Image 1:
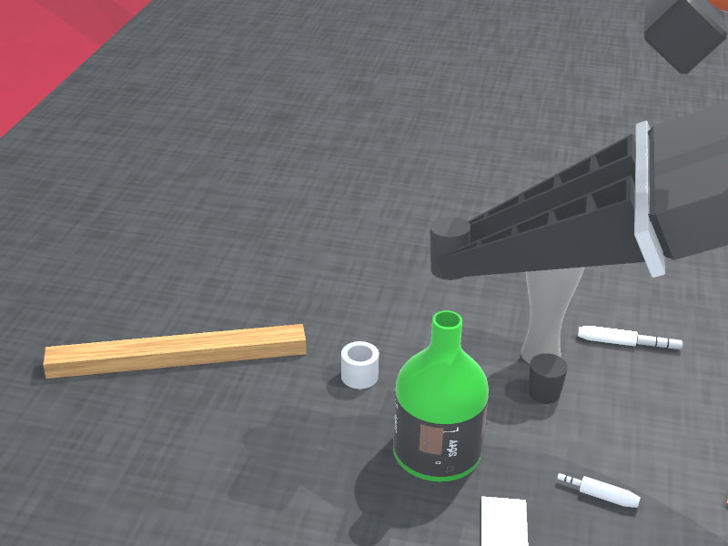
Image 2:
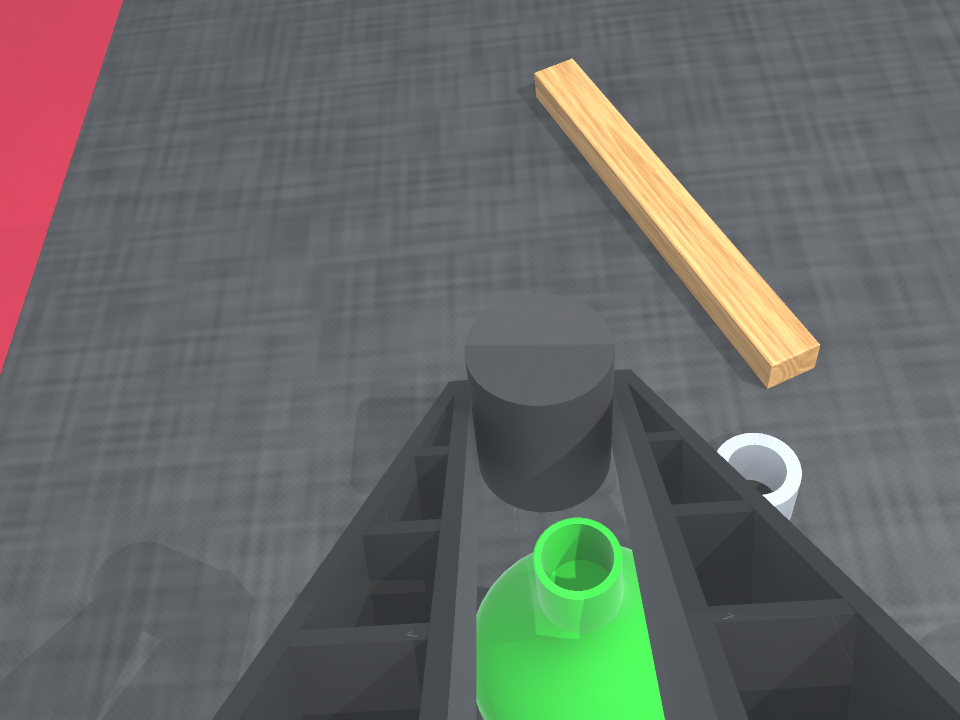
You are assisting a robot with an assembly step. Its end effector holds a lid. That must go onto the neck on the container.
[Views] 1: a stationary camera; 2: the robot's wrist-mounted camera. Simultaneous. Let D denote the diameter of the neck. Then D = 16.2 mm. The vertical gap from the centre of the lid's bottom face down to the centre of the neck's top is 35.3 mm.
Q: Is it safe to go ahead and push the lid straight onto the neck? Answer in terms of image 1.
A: No. Tilt the lid's top 4.0° right and 2.9° to the near side, pivoting on its leading end. Move the lid 3.7 mm to the far side. Then push it straight on.
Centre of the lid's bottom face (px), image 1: (450, 269)
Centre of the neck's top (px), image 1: (447, 319)
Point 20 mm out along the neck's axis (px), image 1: (449, 289)
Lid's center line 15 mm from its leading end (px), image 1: (450, 244)
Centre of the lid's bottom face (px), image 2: (544, 457)
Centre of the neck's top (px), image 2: (577, 556)
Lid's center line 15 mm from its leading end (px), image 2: (541, 395)
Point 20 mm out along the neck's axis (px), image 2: (572, 503)
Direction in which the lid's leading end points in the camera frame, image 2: [0.08, 0.66, 0.75]
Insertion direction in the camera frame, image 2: [0.12, 0.60, 0.79]
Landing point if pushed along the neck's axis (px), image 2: (557, 558)
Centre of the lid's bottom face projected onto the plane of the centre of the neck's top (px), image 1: (446, 323)
